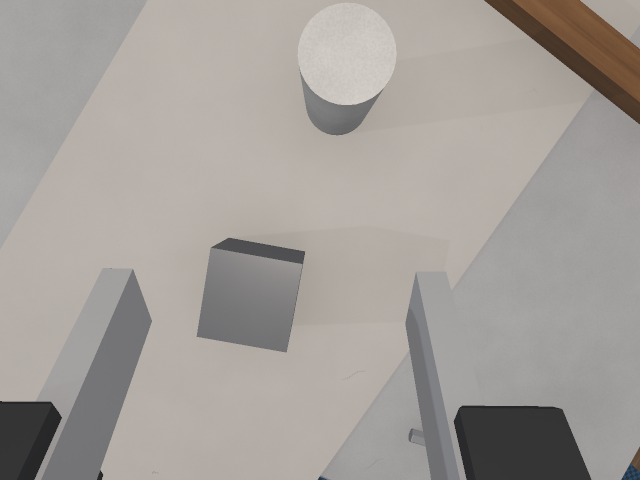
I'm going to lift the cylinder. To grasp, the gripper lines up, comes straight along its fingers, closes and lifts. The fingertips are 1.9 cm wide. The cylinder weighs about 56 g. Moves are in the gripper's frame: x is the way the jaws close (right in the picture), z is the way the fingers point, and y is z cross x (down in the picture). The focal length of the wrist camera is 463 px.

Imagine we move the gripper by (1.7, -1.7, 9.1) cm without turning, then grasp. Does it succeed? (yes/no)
yes

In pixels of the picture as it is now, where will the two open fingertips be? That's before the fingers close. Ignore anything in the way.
(252, 73) and (428, 75)

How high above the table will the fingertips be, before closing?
6.0 cm
